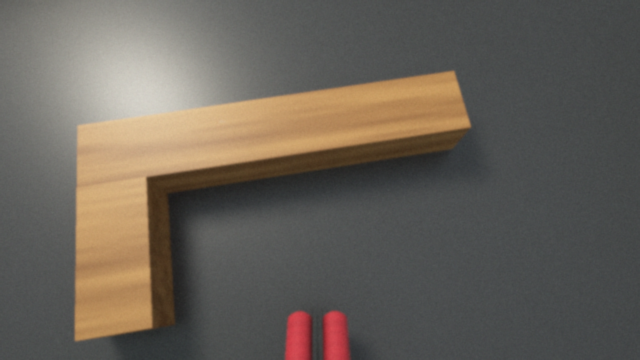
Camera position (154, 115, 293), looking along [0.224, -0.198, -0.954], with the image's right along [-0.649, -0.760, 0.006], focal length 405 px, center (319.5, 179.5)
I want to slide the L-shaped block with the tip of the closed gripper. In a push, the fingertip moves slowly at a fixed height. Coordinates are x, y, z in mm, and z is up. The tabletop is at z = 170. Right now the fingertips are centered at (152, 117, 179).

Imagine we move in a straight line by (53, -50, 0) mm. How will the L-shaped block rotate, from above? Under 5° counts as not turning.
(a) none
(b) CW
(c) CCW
c

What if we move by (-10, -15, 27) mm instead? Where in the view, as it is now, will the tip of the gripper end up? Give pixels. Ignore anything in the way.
(401, 311)

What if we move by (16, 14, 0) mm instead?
(239, 306)
